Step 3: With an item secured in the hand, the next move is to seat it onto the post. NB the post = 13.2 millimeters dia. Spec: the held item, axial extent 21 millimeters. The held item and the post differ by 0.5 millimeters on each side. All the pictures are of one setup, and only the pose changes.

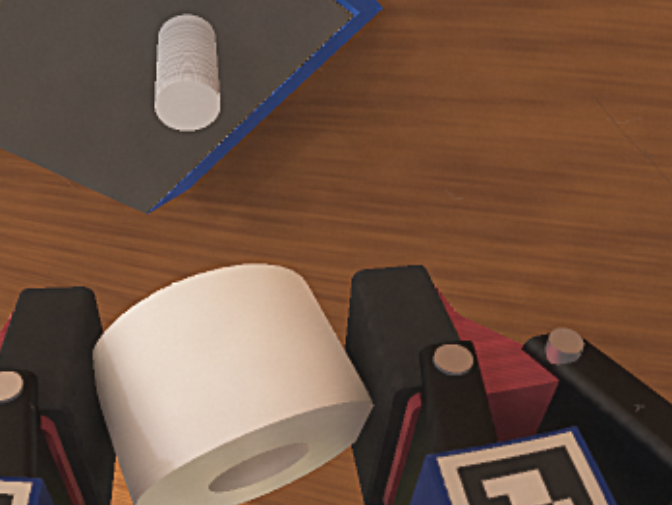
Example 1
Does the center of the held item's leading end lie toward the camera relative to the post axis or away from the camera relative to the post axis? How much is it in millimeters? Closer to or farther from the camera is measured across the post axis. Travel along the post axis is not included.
toward, 1.4 mm

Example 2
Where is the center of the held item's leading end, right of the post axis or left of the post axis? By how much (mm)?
right, 1.5 mm

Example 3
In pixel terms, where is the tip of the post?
(187, 106)

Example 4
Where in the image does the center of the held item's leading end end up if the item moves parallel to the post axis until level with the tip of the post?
(195, 100)

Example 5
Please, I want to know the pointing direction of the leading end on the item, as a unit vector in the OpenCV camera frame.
[-0.36, -0.69, 0.62]

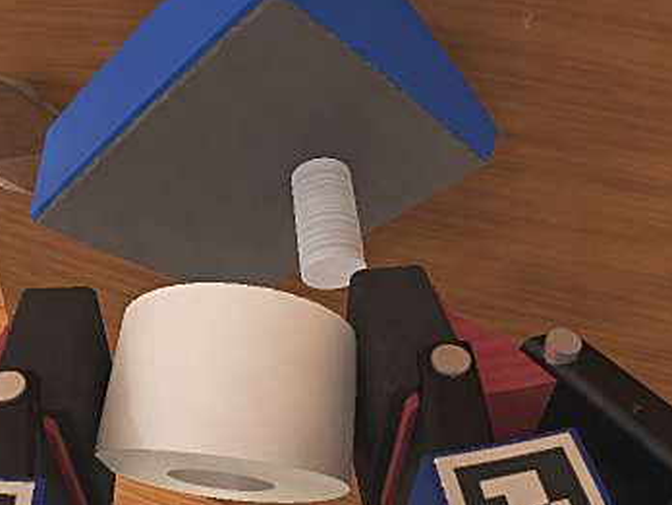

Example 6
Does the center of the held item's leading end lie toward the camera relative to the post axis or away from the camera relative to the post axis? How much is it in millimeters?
toward, 27.7 mm

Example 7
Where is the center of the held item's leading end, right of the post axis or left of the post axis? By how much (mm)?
left, 16.5 mm

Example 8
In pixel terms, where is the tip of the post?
(333, 273)

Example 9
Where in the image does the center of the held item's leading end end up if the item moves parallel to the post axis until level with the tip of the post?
(235, 200)

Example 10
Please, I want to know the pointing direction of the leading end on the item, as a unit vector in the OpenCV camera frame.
[0.13, -0.80, 0.58]

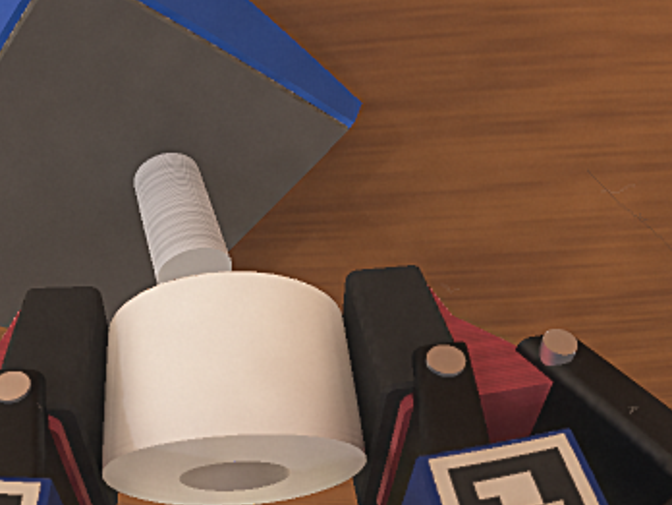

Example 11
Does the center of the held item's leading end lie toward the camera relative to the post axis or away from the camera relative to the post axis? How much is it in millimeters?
toward, 7.8 mm

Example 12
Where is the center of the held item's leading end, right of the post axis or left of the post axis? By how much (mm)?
right, 1.8 mm

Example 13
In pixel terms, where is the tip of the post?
(194, 273)

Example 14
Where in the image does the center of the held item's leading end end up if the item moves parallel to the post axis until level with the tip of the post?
(196, 242)

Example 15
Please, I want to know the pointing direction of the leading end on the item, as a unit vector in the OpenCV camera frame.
[-0.04, -0.74, 0.67]

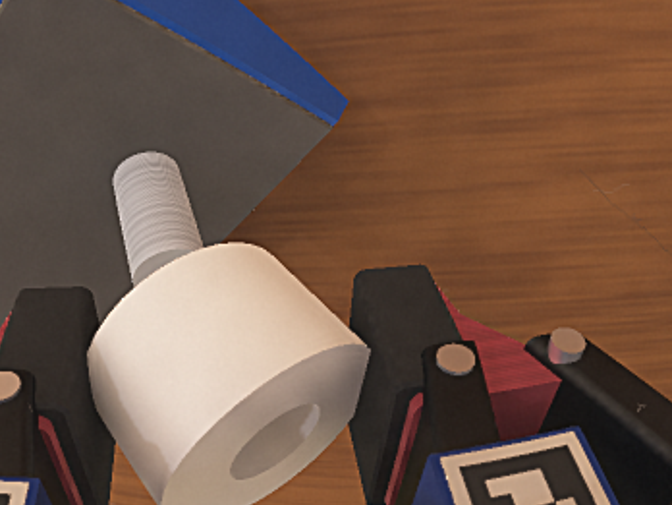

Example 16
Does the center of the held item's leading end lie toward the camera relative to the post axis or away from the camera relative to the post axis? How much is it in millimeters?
toward, 6.6 mm

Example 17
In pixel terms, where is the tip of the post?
(171, 275)

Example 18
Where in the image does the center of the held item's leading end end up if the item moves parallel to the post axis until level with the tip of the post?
(165, 251)

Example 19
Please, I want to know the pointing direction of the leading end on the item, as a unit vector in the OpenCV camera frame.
[-0.55, -0.52, 0.65]

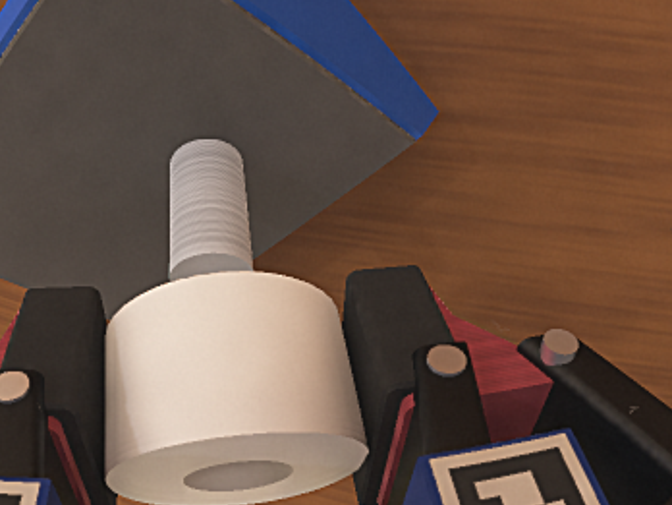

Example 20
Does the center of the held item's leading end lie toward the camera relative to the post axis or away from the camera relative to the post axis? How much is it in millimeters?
toward, 1.7 mm

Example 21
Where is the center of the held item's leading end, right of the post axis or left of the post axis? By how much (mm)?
right, 1.2 mm

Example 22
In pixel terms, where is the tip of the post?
(211, 278)

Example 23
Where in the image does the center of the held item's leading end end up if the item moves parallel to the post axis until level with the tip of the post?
(219, 271)

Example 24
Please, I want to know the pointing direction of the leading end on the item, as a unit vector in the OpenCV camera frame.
[-0.09, -0.74, 0.66]

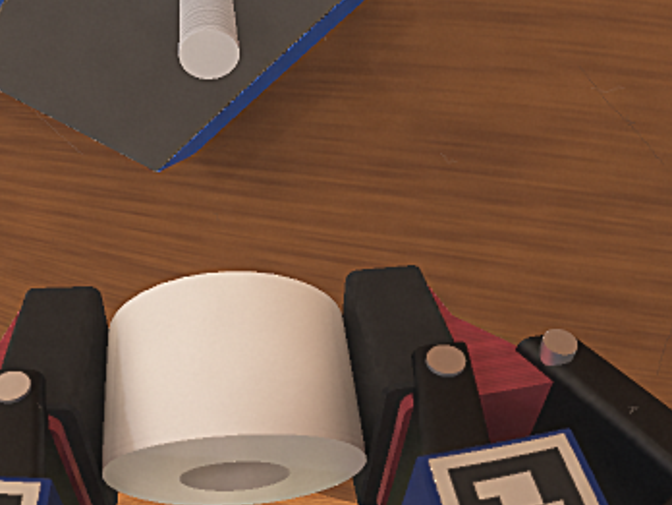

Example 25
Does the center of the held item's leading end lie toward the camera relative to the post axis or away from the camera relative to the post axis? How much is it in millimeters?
0.0 mm

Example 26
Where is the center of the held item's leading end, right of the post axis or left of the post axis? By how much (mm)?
0.0 mm

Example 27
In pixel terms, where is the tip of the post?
(209, 55)

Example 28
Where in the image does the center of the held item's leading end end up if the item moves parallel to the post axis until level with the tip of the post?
(209, 55)

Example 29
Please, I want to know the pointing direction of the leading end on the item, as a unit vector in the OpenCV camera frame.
[-0.04, -0.74, 0.67]

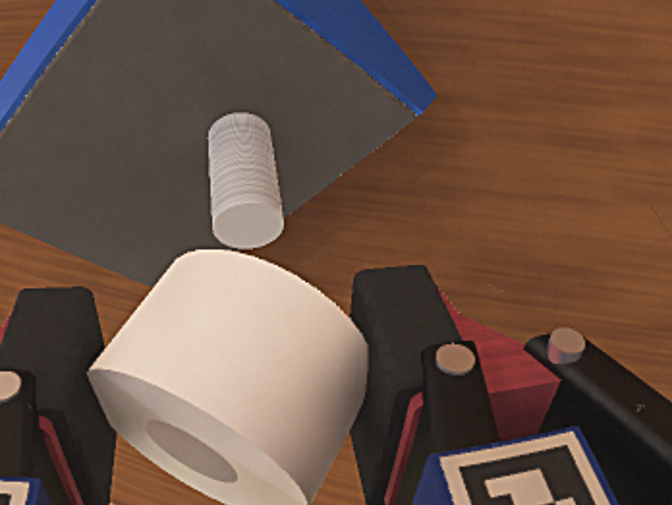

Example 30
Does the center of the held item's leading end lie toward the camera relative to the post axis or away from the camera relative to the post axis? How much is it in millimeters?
toward, 10.3 mm

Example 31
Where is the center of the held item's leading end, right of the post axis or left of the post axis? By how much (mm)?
right, 1.1 mm

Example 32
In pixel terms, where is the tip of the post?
(248, 226)

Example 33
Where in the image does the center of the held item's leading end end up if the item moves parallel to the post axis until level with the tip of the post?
(250, 188)

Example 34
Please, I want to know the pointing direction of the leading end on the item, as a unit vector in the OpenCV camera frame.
[0.50, -0.63, 0.60]
